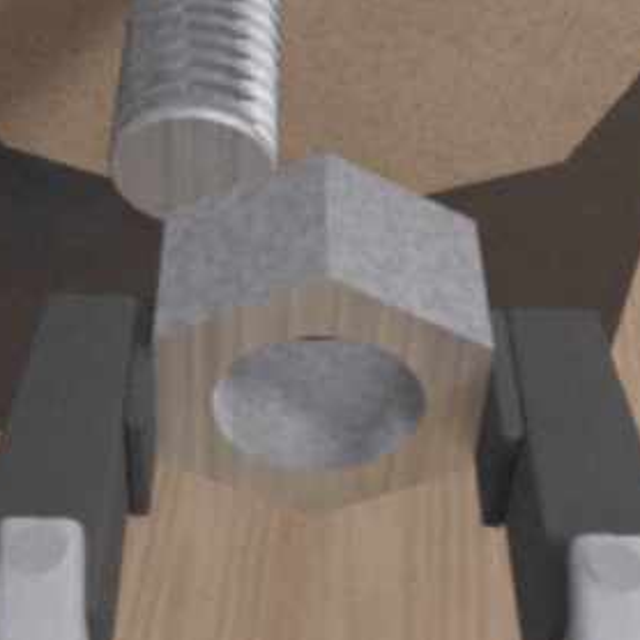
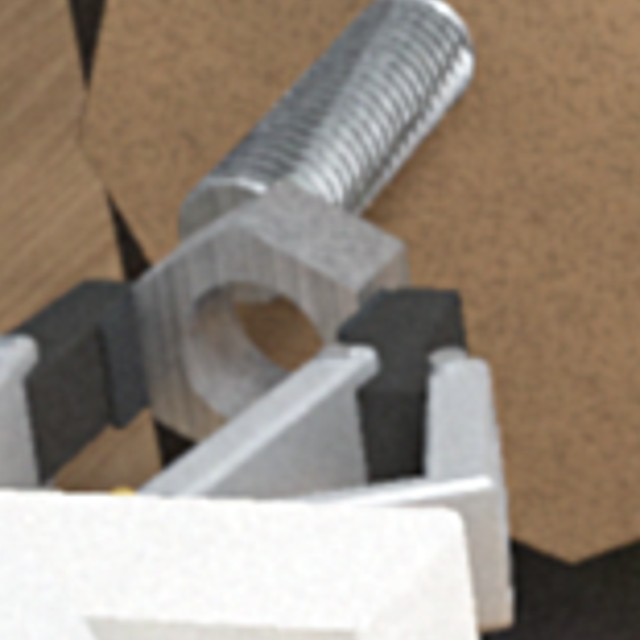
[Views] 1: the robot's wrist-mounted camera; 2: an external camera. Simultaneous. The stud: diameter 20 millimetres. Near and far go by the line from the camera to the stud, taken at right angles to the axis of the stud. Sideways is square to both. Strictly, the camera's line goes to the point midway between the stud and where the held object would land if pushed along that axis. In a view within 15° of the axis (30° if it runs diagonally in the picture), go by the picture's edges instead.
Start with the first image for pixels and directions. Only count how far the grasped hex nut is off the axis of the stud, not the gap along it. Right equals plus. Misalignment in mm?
14 mm
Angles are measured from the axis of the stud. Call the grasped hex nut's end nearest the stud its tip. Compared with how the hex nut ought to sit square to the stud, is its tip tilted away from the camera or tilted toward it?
Away from the camera
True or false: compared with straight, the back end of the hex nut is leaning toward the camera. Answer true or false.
true
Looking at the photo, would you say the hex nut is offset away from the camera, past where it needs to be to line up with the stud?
Yes
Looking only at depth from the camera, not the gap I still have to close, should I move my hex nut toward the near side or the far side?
Toward the near side.
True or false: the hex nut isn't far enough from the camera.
False
